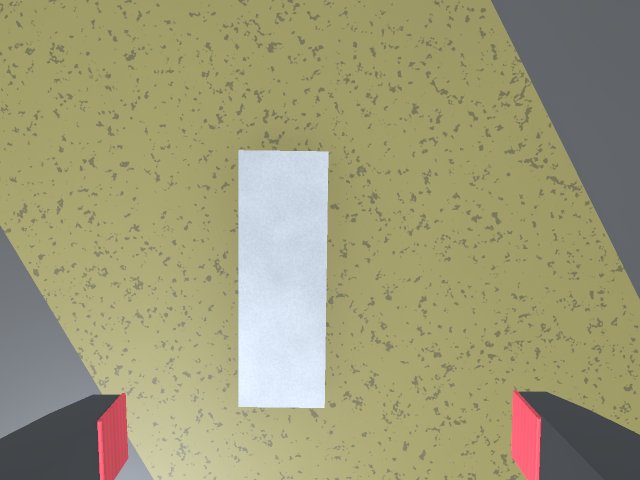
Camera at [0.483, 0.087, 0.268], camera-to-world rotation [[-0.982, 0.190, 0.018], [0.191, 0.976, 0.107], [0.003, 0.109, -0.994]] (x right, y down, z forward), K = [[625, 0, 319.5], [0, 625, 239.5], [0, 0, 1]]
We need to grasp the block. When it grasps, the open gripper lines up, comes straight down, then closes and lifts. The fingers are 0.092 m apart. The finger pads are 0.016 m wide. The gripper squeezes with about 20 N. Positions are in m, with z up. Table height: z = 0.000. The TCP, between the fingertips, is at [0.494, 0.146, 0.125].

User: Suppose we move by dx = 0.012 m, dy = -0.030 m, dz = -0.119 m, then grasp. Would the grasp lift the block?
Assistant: Yes
